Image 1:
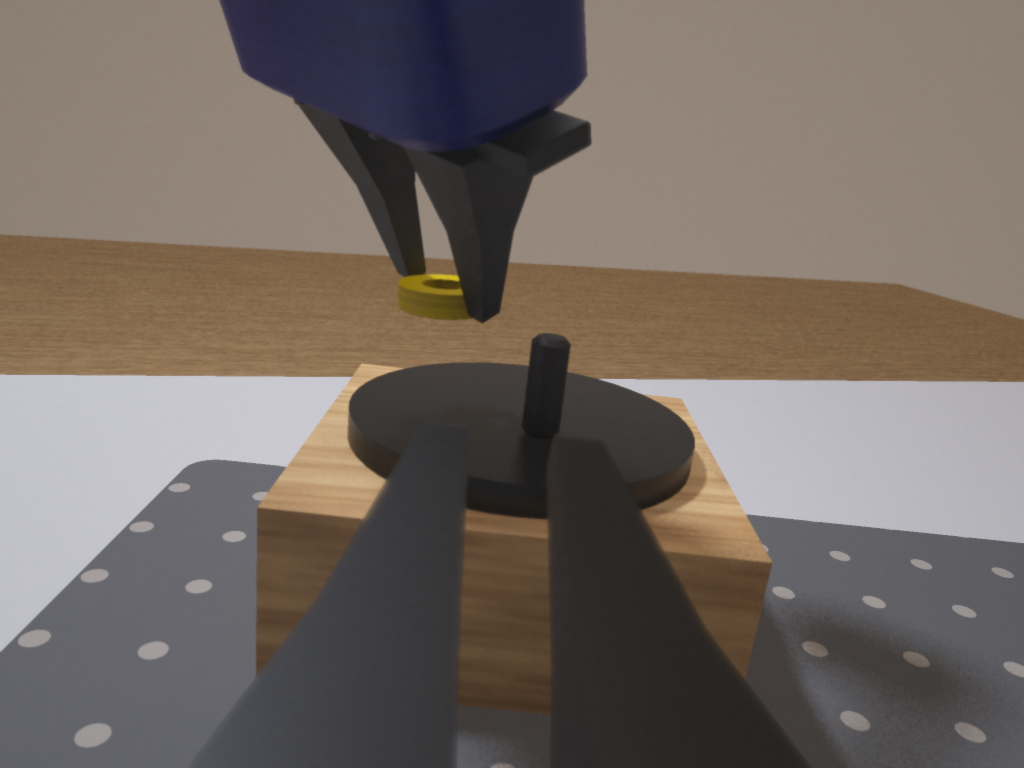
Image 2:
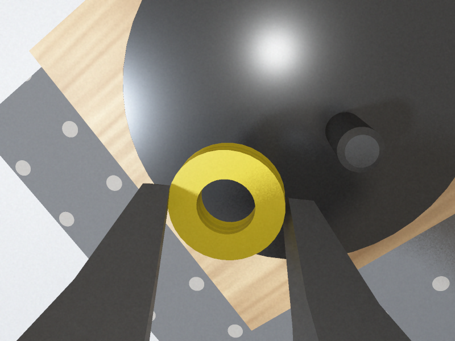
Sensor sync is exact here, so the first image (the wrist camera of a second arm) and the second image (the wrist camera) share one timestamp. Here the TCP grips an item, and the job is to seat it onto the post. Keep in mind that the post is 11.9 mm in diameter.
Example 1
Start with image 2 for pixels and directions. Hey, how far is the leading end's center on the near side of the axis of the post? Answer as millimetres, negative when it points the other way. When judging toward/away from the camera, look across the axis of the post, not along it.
-6.0
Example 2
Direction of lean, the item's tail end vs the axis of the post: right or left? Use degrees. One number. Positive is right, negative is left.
-1
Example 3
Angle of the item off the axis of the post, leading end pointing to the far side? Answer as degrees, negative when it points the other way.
-2
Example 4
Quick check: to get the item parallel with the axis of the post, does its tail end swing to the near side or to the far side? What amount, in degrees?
2 degrees to the near side
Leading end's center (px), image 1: (443, 308)
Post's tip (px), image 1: (552, 336)
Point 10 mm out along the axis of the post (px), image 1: (556, 304)
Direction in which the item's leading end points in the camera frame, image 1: [-0.07, 0.94, 0.33]
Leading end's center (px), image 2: (229, 196)
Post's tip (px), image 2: (362, 151)
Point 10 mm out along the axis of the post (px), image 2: (370, 160)
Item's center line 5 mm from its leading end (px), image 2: (226, 203)
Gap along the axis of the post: 2.9 mm
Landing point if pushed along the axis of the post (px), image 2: (230, 193)
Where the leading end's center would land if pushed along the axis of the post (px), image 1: (443, 317)
